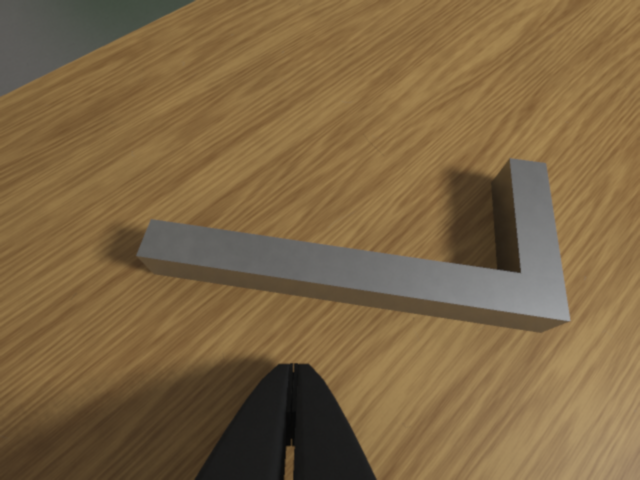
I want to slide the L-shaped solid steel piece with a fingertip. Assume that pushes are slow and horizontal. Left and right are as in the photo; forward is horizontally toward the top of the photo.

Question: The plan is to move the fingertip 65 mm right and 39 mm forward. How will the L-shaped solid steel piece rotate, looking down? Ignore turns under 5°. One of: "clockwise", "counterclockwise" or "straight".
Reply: counterclockwise

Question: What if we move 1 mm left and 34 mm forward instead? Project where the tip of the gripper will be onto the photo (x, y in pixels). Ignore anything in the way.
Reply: (294, 289)

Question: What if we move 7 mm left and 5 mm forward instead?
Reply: (274, 365)
